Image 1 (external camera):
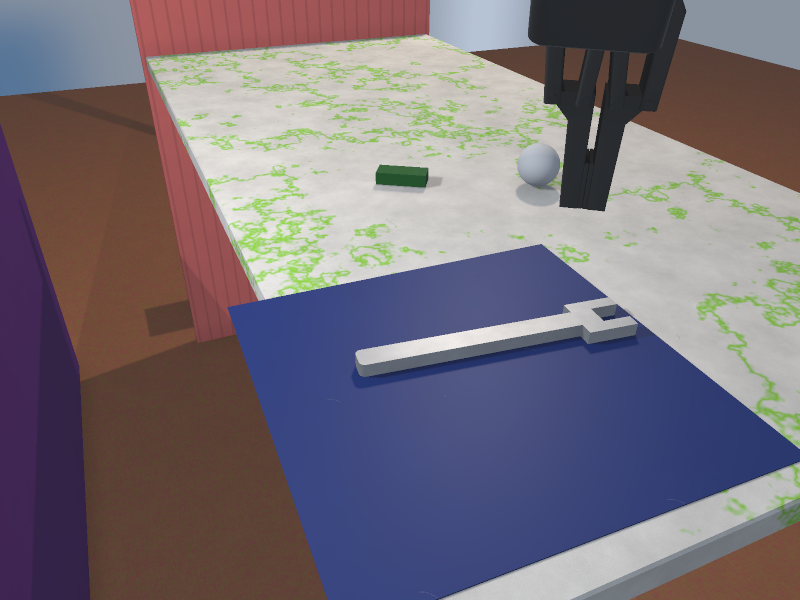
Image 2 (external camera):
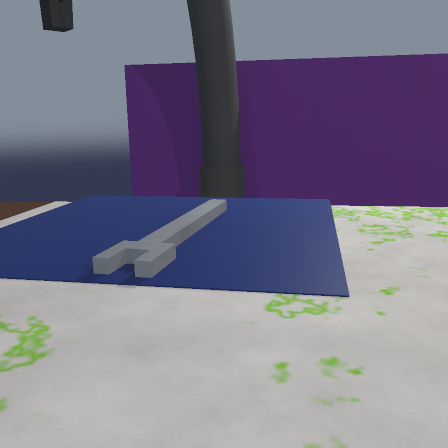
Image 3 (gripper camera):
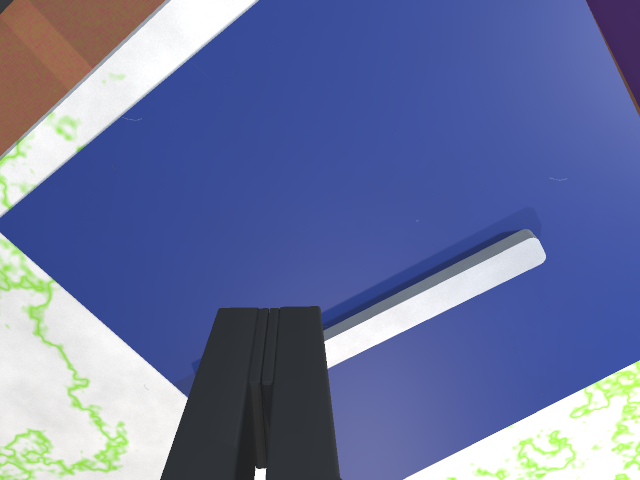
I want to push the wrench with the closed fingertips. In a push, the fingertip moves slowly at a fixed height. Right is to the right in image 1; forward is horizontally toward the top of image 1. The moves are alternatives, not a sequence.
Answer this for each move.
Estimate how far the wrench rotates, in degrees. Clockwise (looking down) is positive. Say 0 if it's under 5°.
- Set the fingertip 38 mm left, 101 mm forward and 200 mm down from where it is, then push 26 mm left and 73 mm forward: 26
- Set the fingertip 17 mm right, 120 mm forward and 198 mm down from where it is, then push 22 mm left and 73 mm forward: -20
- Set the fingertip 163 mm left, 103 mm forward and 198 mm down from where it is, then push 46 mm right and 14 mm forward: 0
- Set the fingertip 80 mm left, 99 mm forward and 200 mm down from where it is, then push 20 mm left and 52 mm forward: 19
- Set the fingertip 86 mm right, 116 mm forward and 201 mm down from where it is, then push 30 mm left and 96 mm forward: -29
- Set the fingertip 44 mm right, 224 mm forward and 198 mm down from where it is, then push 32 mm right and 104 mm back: 31
